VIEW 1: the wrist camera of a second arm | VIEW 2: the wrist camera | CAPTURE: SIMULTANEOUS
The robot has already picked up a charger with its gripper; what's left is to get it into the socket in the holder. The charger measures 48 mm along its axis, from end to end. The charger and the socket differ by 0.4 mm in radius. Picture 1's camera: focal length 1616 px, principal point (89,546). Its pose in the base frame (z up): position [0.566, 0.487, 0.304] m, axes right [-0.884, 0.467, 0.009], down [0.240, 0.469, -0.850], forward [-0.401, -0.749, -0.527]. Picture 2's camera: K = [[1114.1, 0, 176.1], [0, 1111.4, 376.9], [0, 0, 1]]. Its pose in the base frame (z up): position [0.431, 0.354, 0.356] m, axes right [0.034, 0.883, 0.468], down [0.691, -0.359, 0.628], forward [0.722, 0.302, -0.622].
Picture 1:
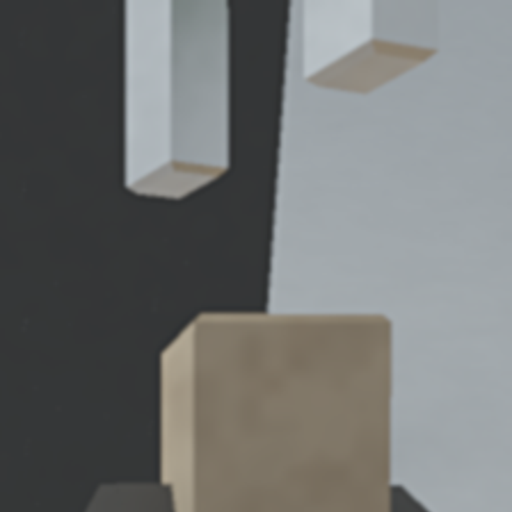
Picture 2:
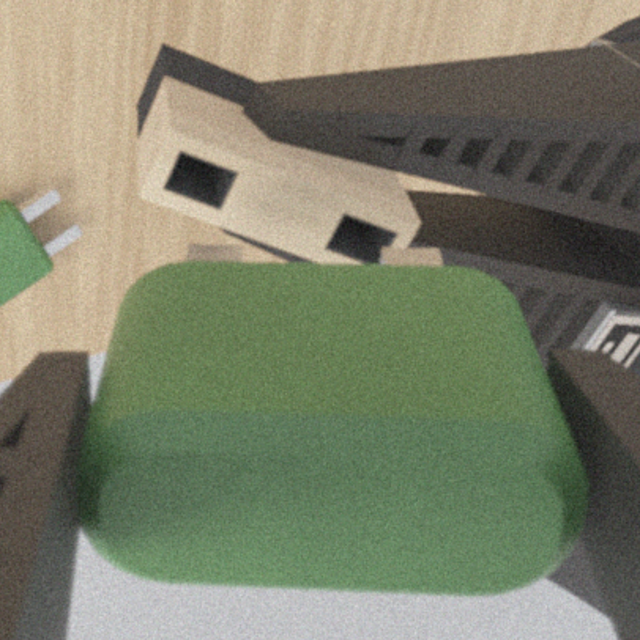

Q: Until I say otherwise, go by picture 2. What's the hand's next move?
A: Swing the charger's rear end 6° to the right and 5° away from the viewer, pivoting on its tip. Roll it 24° clockwise, as seen from its rear end. Shift the charger 1.7 mm to the left and 1.4 mm toward the viewer. Then push it straight in.

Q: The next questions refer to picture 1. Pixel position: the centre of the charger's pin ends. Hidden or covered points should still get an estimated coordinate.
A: (262,135)

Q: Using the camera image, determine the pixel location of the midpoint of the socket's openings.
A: (257,334)

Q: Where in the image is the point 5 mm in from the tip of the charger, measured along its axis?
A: (262,50)

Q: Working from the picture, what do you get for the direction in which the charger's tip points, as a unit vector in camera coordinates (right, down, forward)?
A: [0.00, 1.00, -0.06]

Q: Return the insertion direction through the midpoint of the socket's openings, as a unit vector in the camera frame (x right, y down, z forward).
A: [0.00, 1.00, 0.07]

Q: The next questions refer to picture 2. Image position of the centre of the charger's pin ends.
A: (311,260)

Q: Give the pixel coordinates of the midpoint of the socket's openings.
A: (282,211)

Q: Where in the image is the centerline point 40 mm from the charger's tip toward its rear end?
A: (323,462)

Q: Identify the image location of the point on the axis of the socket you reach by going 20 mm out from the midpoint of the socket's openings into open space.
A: (304,292)

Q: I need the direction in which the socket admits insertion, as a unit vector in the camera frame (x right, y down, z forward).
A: [-0.04, -0.56, 0.83]

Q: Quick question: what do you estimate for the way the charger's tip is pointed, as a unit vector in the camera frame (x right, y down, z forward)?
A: [0.08, -0.52, 0.85]

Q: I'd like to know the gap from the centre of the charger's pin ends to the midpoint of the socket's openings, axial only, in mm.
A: 11.3 mm

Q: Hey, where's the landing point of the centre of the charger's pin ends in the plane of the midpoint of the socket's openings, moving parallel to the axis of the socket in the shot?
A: (298,217)

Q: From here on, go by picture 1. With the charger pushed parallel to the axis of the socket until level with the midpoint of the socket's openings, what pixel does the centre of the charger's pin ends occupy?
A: (261,332)
